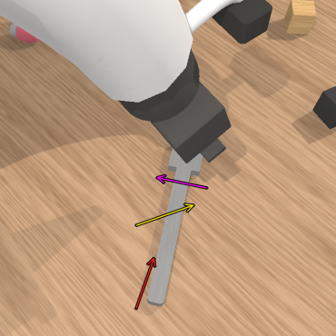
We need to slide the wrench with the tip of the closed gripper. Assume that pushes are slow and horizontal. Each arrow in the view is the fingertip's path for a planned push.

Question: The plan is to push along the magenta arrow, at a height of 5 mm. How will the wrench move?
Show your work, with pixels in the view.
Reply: The push goes from [206, 187] to [157, 177].
In the view, it goes mostly left.
The center of mass is at [175, 209].
The push's line passes above the center of mass.
Pushing left, above the center of mass, turns it counterclockwise.
Answer: It slides, and turns counterclockwise by about 25° (seen from above).
